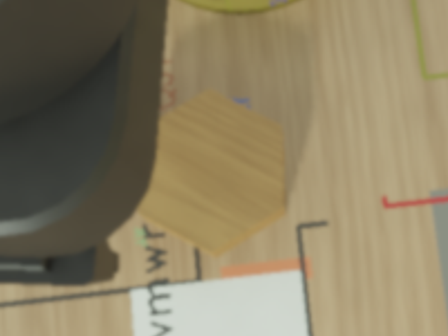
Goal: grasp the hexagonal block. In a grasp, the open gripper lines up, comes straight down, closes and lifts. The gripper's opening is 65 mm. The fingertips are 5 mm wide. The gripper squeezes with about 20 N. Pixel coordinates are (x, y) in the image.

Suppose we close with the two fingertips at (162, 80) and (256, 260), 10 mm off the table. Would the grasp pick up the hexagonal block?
Yes.
